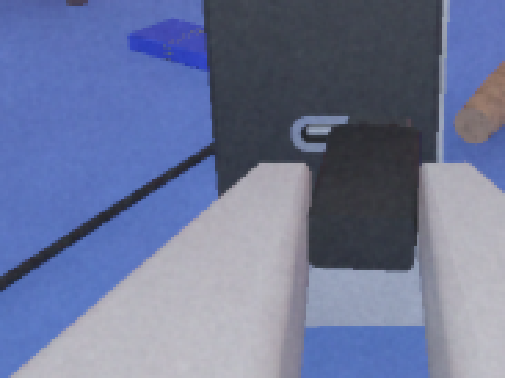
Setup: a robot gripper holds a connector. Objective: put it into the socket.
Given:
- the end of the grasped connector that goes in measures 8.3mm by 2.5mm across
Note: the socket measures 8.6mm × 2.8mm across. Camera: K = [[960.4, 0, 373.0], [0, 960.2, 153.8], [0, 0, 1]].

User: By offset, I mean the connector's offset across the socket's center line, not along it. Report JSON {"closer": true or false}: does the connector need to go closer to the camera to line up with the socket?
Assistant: {"closer": false}
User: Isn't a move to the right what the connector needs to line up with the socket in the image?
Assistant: No
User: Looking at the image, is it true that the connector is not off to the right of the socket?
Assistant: No
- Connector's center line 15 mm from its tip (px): (370, 180)
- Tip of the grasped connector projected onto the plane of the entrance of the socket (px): (379, 109)
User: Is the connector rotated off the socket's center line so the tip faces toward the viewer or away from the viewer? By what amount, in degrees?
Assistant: Toward, 0.4 degrees
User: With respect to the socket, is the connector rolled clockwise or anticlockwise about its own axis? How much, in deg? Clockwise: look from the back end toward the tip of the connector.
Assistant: 0.0 degrees
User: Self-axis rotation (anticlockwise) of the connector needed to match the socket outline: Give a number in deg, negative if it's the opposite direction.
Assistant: 0.0
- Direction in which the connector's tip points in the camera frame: [0.07, -0.45, 0.89]
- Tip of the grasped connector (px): (380, 123)
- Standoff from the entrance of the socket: 4.3 mm
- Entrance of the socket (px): (333, 133)
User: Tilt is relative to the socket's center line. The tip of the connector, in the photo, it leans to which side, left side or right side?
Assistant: right
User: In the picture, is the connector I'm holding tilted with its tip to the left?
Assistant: No
